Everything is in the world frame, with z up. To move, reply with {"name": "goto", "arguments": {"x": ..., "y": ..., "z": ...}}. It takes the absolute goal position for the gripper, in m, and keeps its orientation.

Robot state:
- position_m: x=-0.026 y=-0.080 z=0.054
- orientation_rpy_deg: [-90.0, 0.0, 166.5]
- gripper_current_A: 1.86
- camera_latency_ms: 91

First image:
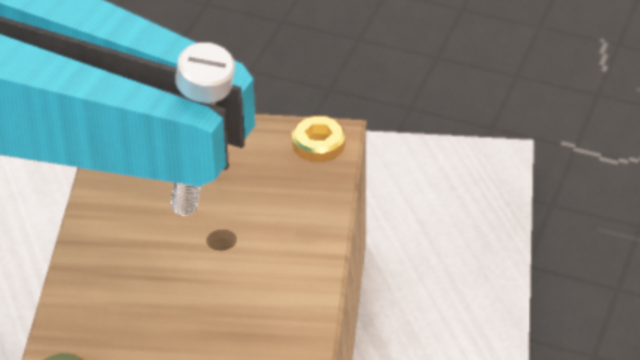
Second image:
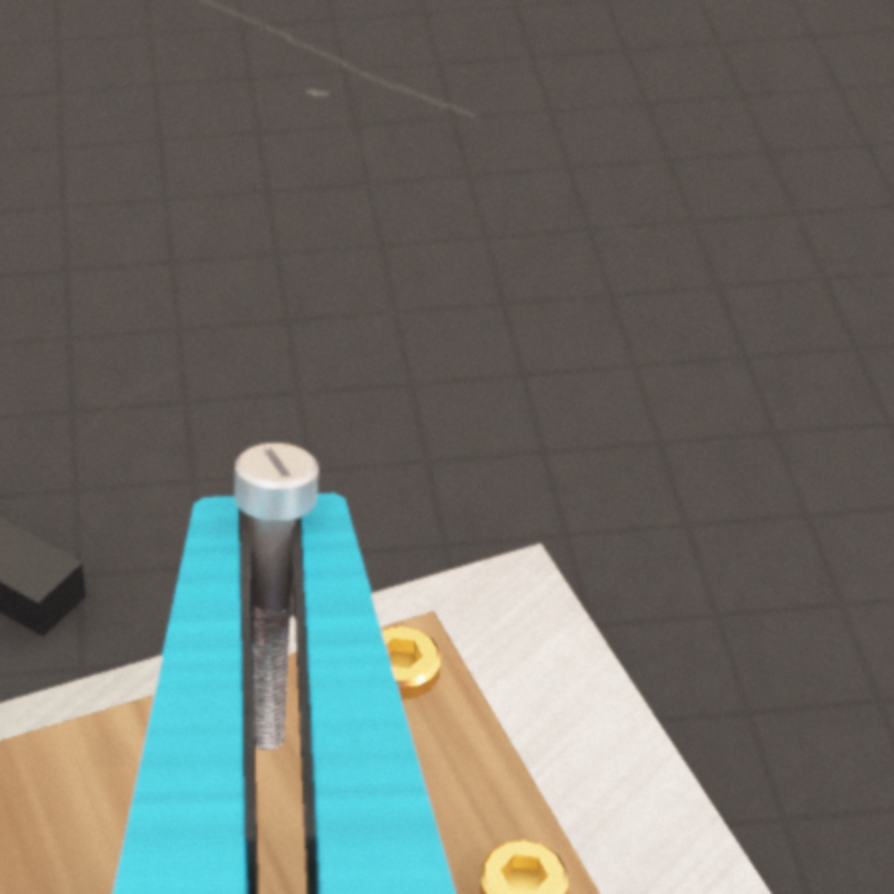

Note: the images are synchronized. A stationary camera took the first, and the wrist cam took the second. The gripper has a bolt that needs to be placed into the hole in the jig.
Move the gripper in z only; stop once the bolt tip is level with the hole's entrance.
{"name": "goto", "arguments": {"x": -0.026, "y": -0.080, "z": 0.042}}
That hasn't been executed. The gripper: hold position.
{"name": "goto", "arguments": {"x": -0.026, "y": -0.080, "z": 0.054}}
